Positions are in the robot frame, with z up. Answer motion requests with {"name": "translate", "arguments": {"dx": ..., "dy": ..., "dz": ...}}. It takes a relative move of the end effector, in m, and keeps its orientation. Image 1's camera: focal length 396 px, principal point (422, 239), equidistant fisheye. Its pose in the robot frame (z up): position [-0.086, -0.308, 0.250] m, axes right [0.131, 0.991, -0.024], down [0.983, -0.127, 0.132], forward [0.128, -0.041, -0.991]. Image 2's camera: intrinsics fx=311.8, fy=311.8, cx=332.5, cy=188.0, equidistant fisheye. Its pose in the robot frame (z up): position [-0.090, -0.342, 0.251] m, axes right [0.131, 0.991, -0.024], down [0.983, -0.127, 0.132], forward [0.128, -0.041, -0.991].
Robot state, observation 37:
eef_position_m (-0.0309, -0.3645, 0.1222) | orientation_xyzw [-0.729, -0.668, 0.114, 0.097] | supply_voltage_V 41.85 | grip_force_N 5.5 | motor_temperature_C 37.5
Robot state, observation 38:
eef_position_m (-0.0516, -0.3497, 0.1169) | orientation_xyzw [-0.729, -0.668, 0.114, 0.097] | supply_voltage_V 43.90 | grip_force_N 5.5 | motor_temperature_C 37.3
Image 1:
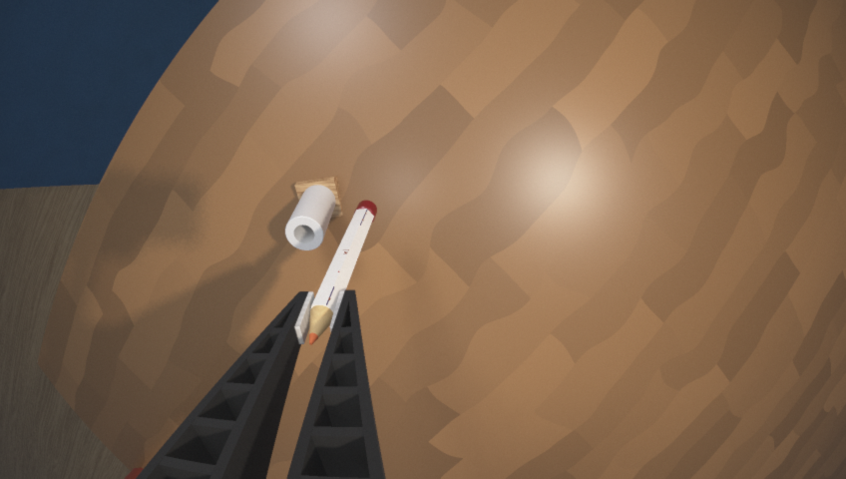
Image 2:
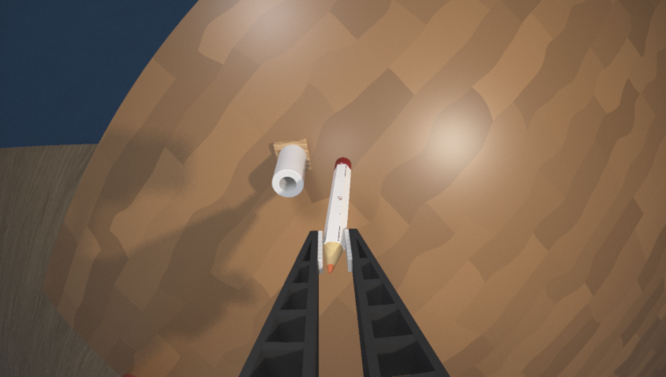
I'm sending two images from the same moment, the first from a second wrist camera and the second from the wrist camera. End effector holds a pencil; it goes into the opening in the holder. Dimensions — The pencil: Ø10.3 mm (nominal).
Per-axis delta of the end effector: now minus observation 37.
(-0.0207, 0.0148, -0.0053)
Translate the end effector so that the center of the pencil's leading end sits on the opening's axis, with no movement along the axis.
{"name": "translate", "arguments": {"dx": 0.0116, "dy": -0.0390, "dz": -0.0052}}
